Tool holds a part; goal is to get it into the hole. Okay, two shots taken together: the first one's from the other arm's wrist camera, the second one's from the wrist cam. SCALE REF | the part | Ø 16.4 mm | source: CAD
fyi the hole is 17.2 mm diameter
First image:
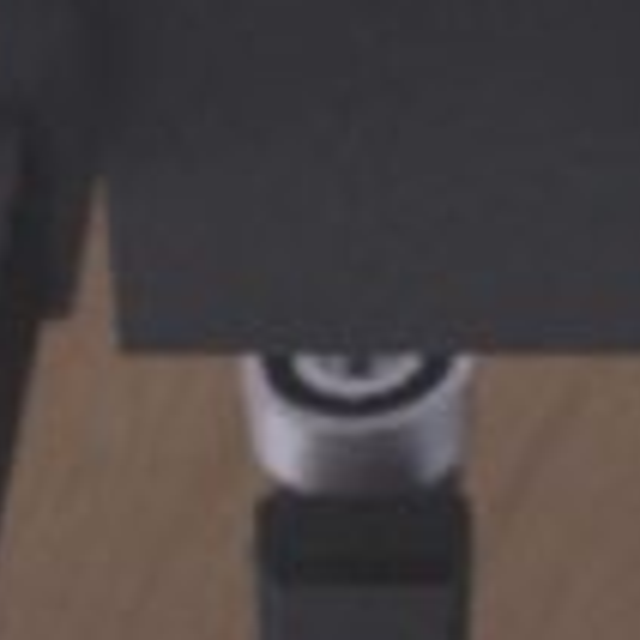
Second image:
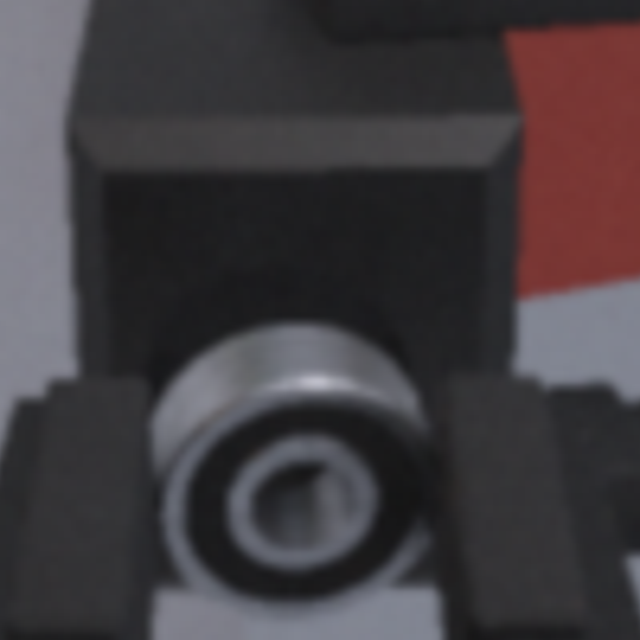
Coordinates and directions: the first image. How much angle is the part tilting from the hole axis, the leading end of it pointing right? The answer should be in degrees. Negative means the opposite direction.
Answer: -4
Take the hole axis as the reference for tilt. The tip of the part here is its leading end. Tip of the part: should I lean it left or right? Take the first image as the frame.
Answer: Right.
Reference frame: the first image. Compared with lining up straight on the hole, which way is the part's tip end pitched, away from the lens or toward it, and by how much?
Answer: Away from the lens, 9°
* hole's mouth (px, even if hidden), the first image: [406, 200]
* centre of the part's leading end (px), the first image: [358, 351]
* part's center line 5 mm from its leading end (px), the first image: [363, 406]
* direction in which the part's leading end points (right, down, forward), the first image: [-0.06, -0.89, -0.45]
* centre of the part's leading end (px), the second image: [285, 447]
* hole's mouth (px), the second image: [277, 388]
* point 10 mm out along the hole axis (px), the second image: [276, 462]
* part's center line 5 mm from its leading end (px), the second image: [298, 493]
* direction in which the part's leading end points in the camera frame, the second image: [-0.16, -0.48, 0.86]
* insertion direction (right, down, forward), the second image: [-0.01, -0.43, 0.90]
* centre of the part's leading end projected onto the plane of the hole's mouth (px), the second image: [285, 341]
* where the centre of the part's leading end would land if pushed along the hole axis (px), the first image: [356, 207]
